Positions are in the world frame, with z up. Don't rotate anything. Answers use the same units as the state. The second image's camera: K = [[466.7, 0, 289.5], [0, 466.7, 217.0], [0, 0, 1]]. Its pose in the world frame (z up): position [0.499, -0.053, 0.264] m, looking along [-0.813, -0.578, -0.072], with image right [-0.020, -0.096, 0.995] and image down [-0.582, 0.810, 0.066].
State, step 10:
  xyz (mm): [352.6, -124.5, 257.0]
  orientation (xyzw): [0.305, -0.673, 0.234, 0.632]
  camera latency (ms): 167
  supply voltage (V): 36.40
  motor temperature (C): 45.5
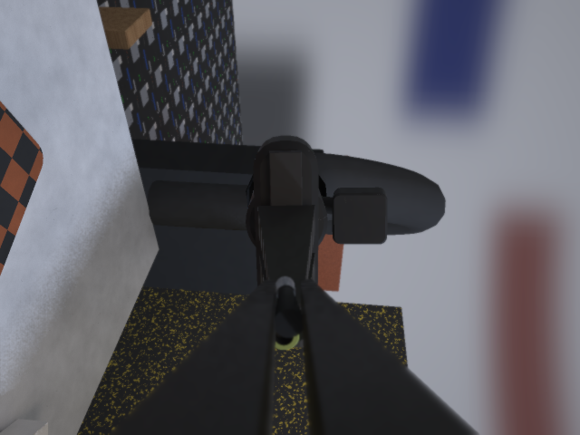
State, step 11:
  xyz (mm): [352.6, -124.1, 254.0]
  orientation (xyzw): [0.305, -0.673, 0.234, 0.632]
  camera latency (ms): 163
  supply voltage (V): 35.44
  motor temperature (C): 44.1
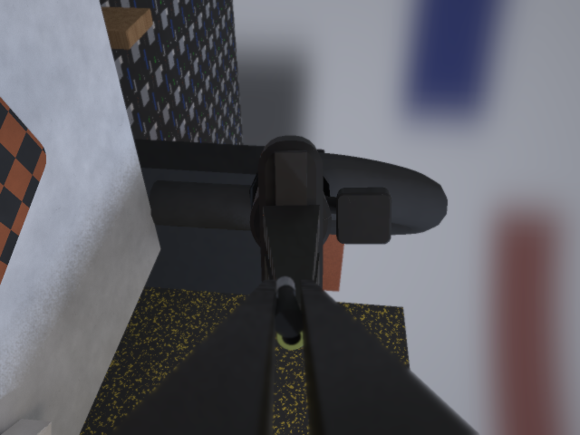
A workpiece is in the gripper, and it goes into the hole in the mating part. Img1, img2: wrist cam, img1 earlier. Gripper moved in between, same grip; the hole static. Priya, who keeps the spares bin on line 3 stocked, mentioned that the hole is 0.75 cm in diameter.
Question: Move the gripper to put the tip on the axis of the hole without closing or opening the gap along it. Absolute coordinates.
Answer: [335.1, -110.3, 257.4]
